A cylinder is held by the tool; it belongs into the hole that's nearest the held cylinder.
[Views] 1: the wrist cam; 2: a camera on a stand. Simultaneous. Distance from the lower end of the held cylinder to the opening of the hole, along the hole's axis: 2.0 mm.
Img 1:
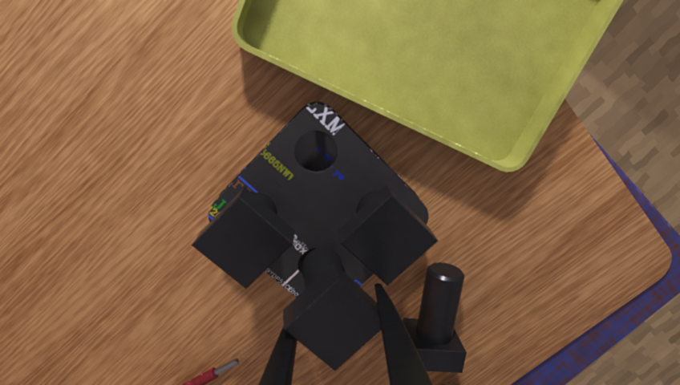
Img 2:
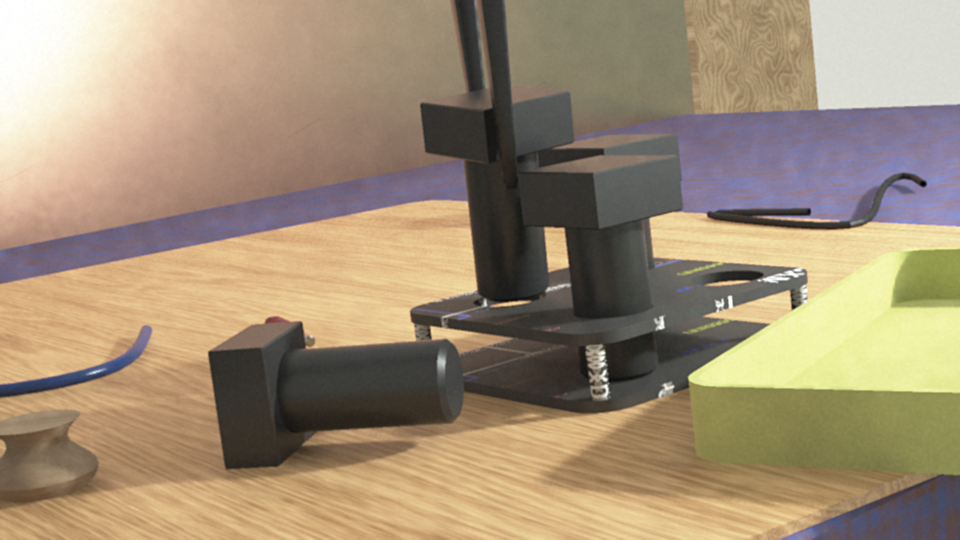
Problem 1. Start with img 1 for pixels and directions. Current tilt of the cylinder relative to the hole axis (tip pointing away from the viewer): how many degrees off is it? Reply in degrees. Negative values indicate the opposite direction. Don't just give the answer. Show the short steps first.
If it were straight, the cylinder would be seen about 27° from end-on
It's seen about 26° from end-on
Its rear end leans 27 - 26 = 1° toward the viewer, so its tip points away from the viewer
So: 1

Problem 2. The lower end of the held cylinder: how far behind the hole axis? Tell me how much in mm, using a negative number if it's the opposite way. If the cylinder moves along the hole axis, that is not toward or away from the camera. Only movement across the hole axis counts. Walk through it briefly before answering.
Img 1: tip at (322, 264), hole at (317, 265)
Img 2: tip at (513, 293), hole at (509, 298)
Let g be the gap along the axis, d the offset away from img 1's camera, and s the offset to the right in img 1
s ≈ 2.4 mm
In img 1 it looks -0.7 mm out along the axis: 0.46 g + 0.89 d - 0.01 s = -0.7
In img 2 it looks 1.5 mm out along the axis: 0.98 g + 0.02 d - 0.18 s = 1.5
Solving: g = 2.0 mm, d = -1.8 mm
So: -1.8

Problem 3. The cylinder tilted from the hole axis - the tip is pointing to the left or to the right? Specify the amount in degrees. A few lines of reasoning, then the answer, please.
Tip at (322, 264)
50 mm back along its center line: (334, 313)
If it were straight, that would be at (322, 317)
The difference has a component of 11.2 px to the right
At about 2.26 px/mm, that's 11.2 / 2.26 = 5.0 mm
Its rear end leans asin(5.0 / 50) = 6° that way, so its tip points to the left
So: Left, 6°
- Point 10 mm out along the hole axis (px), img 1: (317, 274)
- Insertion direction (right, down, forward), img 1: [-0.05, -0.30, 0.95]
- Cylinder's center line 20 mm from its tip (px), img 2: (507, 229)
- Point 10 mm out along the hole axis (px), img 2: (505, 266)
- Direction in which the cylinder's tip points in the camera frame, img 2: [0.10, 0.96, 0.26]
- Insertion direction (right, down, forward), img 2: [0.12, 0.98, 0.16]
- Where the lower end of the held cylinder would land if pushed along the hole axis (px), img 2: (514, 299)
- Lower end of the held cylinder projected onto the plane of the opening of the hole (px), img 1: (321, 263)

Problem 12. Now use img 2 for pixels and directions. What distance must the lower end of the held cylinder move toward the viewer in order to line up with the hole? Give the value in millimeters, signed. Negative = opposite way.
-2.6

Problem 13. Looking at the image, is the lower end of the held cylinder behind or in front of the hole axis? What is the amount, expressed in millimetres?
In front, 2.6 mm
